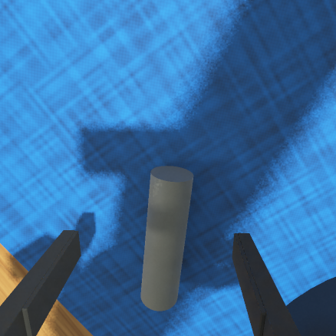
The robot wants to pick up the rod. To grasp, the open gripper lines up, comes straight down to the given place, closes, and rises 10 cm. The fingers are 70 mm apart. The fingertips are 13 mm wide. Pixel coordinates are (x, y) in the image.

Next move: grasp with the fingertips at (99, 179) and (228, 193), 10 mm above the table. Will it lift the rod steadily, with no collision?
Yes.
